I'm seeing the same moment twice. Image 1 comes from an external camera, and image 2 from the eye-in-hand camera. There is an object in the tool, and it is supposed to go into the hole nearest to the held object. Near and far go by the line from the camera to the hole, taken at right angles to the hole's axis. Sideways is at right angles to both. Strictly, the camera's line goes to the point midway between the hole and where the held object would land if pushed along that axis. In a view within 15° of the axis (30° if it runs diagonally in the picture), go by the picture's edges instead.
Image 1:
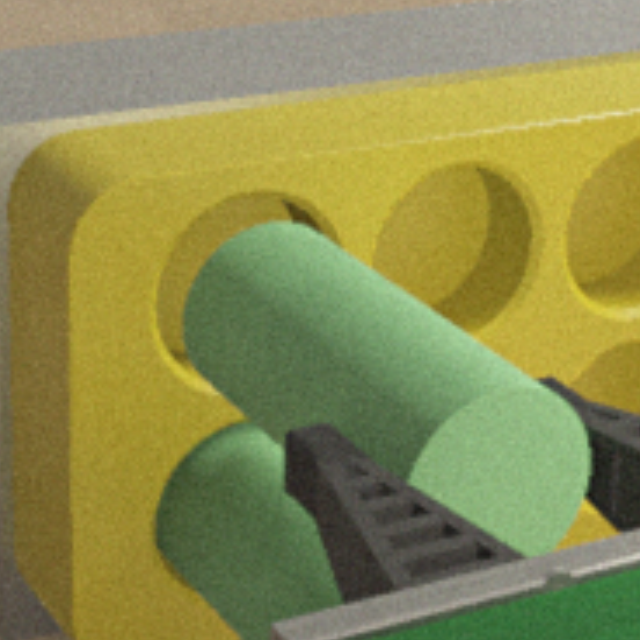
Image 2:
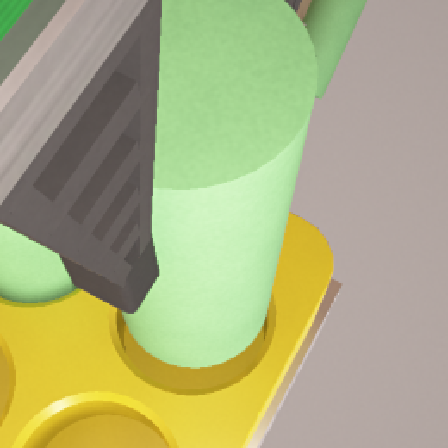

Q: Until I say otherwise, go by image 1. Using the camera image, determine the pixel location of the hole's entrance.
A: [250, 294]
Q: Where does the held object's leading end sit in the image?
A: [266, 310]
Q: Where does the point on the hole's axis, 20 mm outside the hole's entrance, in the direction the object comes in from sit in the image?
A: [303, 335]
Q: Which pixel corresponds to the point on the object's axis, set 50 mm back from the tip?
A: [414, 425]
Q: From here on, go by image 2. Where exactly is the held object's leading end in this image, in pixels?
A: [194, 296]
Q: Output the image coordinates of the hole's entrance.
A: [192, 313]
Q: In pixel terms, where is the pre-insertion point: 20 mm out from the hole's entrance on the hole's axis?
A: [189, 279]
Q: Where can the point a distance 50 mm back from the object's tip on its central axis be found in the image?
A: [187, 175]
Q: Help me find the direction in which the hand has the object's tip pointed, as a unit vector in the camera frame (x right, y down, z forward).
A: [-0.01, 0.32, 0.95]
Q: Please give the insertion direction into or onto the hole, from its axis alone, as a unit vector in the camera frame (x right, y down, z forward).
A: [-0.01, 0.32, 0.95]
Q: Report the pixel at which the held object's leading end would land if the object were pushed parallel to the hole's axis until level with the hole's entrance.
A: [195, 309]
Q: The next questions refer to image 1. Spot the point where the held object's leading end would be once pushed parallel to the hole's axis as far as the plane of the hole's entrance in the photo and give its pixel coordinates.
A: [245, 293]
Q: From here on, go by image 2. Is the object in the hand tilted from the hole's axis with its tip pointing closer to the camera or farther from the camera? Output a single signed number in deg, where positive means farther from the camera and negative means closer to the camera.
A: 0
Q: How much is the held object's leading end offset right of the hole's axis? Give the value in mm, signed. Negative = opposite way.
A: 1
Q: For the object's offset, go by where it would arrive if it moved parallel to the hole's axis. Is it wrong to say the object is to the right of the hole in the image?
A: No
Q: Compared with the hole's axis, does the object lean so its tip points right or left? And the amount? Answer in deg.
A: 0°
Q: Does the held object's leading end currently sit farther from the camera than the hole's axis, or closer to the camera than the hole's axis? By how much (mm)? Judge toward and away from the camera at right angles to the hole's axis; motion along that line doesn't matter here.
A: farther, 1 mm
